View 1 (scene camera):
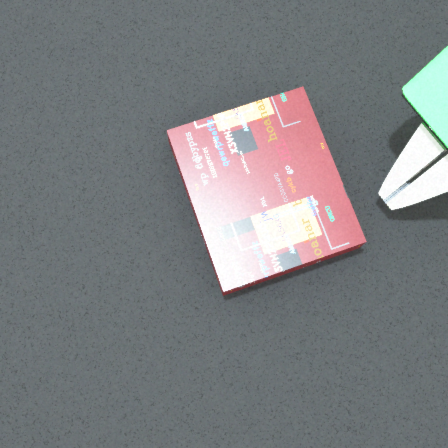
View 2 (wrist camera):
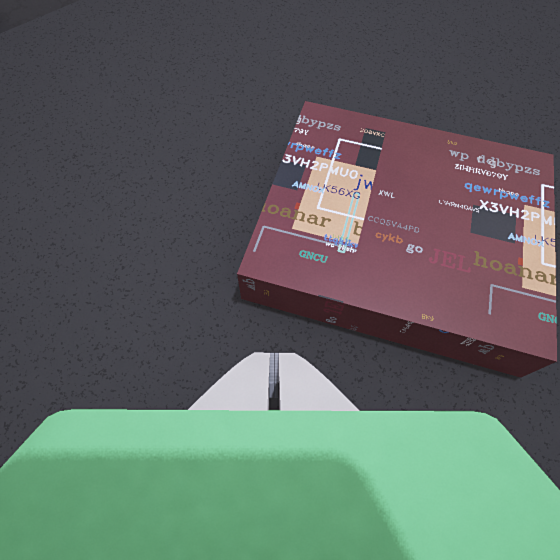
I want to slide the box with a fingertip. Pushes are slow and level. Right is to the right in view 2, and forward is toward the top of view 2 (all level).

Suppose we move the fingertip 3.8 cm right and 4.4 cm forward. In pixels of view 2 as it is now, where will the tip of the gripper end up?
[363, 260]

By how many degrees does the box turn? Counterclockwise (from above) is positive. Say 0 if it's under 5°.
0

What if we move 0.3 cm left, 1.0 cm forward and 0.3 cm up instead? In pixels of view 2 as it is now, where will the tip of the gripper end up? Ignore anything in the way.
[267, 331]

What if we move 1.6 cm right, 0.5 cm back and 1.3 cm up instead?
[319, 363]
